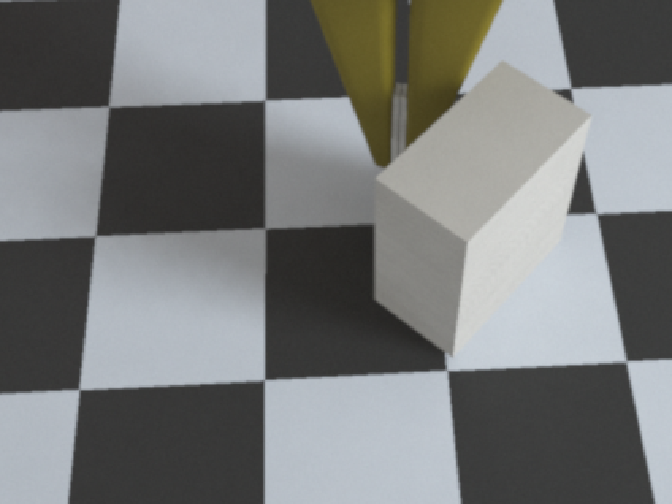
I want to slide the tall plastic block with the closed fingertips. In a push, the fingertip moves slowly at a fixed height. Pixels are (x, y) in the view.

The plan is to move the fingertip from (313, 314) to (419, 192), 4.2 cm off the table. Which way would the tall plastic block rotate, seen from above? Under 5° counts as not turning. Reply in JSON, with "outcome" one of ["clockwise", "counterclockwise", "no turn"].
{"outcome": "clockwise"}
